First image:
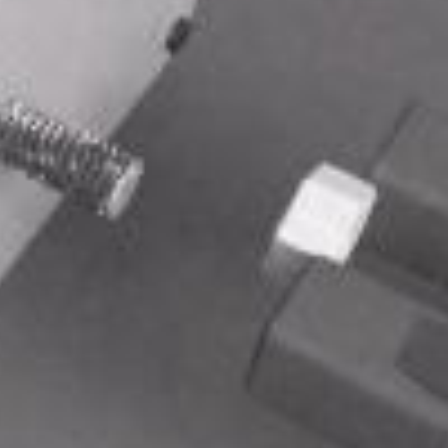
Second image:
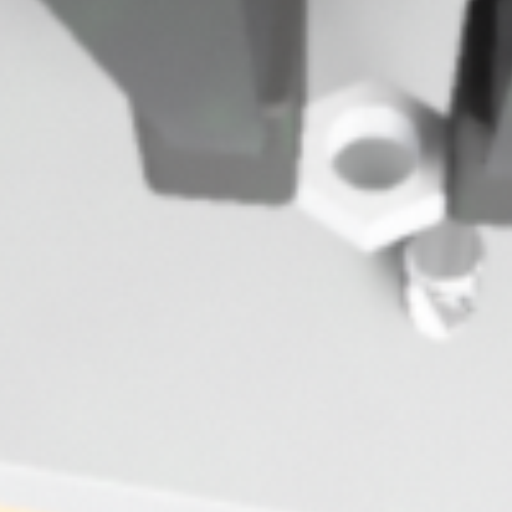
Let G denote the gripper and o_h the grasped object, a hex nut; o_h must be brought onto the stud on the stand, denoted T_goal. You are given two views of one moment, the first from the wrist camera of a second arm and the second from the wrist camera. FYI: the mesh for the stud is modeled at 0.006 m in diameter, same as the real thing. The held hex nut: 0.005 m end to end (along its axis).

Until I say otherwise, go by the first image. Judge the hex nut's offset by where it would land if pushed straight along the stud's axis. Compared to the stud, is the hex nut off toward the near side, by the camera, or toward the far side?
Toward the far side, 4.2 mm.
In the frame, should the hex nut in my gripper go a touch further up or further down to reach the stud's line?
down
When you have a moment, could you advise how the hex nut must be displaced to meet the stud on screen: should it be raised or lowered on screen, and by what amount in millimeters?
Lowered, 4.1 mm
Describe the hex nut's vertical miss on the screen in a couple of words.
Too far up
